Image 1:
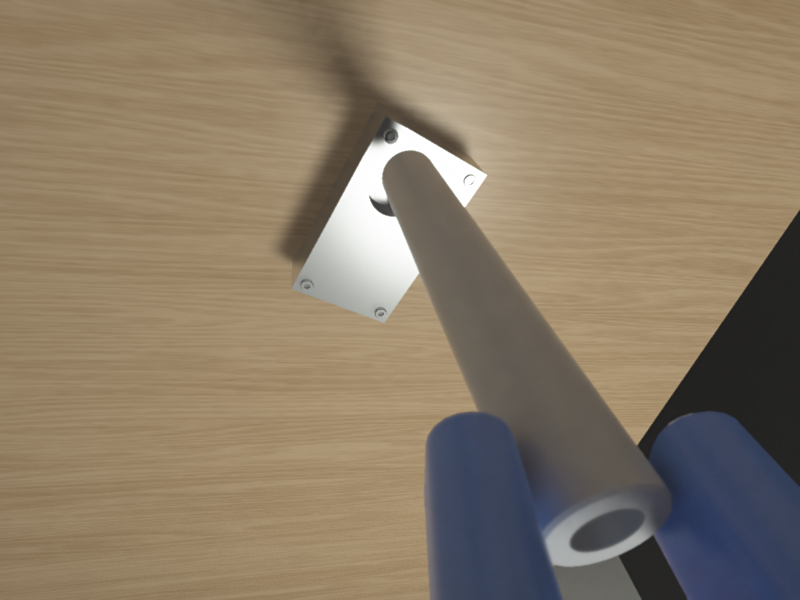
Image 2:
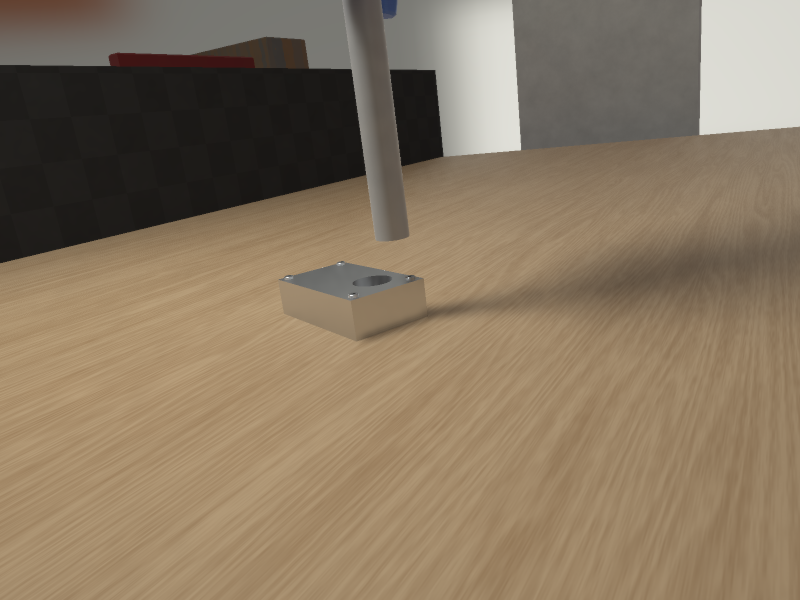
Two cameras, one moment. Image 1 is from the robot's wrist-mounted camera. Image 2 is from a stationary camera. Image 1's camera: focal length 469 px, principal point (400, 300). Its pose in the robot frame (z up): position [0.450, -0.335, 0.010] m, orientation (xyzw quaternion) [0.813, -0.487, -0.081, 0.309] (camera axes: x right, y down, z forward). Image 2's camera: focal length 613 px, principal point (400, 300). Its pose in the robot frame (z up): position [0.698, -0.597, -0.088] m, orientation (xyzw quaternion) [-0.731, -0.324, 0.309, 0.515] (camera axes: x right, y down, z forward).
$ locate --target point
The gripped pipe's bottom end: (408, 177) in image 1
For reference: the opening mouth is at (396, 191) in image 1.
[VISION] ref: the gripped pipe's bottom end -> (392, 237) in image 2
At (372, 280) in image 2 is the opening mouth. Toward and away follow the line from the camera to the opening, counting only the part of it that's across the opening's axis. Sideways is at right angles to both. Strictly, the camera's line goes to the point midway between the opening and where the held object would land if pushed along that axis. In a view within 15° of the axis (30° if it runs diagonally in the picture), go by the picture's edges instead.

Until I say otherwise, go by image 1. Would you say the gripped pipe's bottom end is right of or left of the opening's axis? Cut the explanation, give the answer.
Right
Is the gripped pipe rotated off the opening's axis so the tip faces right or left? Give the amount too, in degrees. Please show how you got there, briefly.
Tip at (408, 177)
50 mm back along its center line: (445, 242)
If it were straight, that would be at (441, 243)
The difference has a component of 4.3 px right
At about 3.6 px/mm, that's 4.3 / 3.6 = 1.2 mm
Its rear end leans asin(1.2 / 50) = 1° that way, so its tip points left
Answer: Left, 1°
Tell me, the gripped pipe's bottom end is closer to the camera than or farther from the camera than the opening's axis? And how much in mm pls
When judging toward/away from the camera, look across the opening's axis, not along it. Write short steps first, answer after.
Image 1: tip at (408, 177), opening at (396, 191)
Image 2: tip at (392, 237), opening at (372, 280)
Let g be the gap along the axis, d the offset away from image 1's camera, and s the offset to the right in image 1
s ≈ 6.5 mm
In image 1 it looks -3.1 mm out along the axis: 0.42 g + 0.91 d - 0.03 s = -3.1
In image 2 it looks 23.5 mm out along the axis: 0.97 g + 0.01 d - 0.24 s = 23.5
Solving: g = 26.0 mm, d = -15.2 mm
Answer: Closer, 15.2 mm
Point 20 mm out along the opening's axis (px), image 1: (404, 211)
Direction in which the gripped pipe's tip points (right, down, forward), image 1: [-0.19, -0.58, 0.79]
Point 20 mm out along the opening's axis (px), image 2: (368, 248)
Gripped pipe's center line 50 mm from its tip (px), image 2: (381, 149)
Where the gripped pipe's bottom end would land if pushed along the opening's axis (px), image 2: (397, 280)
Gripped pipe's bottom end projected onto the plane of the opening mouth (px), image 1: (396, 153)
